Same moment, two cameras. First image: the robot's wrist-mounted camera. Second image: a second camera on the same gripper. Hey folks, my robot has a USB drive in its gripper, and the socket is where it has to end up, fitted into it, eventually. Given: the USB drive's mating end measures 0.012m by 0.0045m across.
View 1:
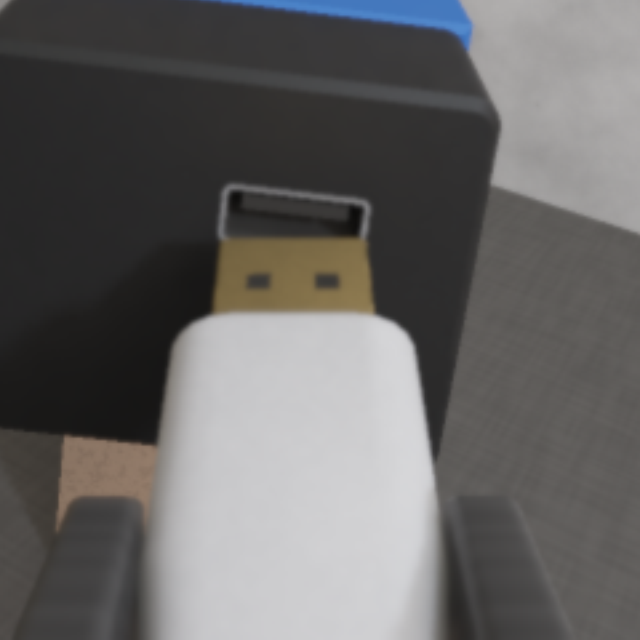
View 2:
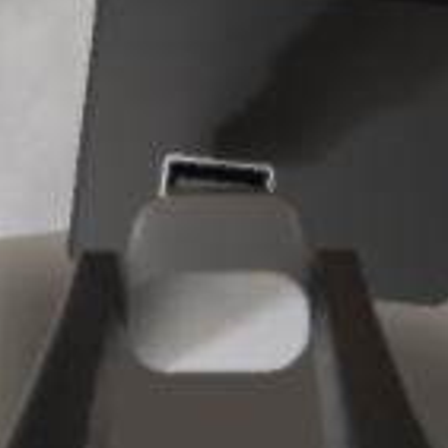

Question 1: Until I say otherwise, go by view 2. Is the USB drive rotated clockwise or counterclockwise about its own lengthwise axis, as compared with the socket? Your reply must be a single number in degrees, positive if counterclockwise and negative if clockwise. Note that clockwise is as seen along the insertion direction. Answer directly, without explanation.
7
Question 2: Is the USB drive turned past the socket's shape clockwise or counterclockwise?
counterclockwise
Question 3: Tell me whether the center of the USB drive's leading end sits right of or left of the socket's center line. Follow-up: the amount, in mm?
0.0 mm
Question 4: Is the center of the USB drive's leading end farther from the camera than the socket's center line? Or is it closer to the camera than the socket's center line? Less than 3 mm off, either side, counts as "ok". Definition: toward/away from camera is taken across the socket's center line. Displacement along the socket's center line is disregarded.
ok
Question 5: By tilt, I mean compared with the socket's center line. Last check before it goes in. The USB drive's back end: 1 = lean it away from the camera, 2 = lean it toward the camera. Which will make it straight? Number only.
1
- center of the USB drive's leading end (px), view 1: (292, 259)
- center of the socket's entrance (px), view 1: (293, 220)
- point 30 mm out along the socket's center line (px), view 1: (289, 448)
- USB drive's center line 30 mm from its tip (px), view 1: (293, 590)
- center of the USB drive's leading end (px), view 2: (217, 206)
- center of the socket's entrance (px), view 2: (217, 183)
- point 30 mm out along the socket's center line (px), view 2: (220, 303)
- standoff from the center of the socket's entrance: 6.9 mm
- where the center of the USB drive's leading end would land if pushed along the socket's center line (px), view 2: (217, 183)
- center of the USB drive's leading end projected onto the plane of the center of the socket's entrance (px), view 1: (293, 221)
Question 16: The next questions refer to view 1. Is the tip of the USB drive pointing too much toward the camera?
Yes
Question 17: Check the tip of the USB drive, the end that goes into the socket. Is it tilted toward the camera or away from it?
Toward the camera
